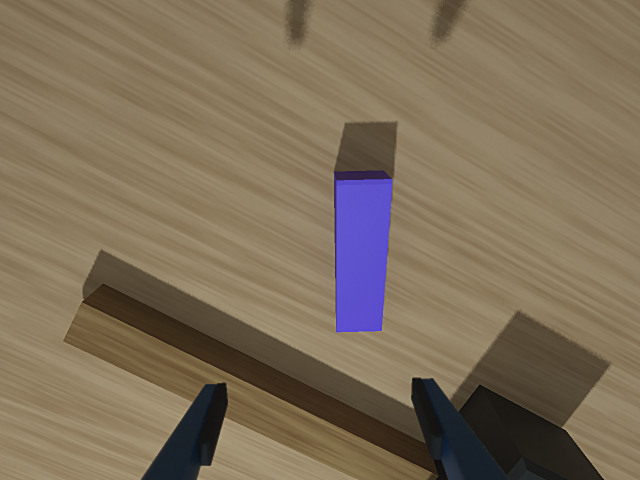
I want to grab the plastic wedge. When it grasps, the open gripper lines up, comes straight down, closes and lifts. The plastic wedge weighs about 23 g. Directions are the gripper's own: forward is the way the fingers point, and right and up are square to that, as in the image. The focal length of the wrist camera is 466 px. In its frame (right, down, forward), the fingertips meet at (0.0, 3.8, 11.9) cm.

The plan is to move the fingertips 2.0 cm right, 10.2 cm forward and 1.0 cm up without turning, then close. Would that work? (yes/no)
yes

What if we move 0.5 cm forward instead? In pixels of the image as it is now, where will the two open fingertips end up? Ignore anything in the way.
(230, 381) and (407, 376)

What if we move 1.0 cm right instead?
(267, 391) and (450, 386)

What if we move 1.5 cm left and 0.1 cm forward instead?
(169, 392) and (351, 387)

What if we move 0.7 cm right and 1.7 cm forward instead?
(263, 357) and (424, 352)

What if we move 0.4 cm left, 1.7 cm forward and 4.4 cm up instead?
(209, 208) and (387, 204)

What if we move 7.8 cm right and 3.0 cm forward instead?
(487, 329) and (634, 326)

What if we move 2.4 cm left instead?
(133, 395) and (317, 390)

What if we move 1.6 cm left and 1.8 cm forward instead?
(182, 357) and (343, 353)
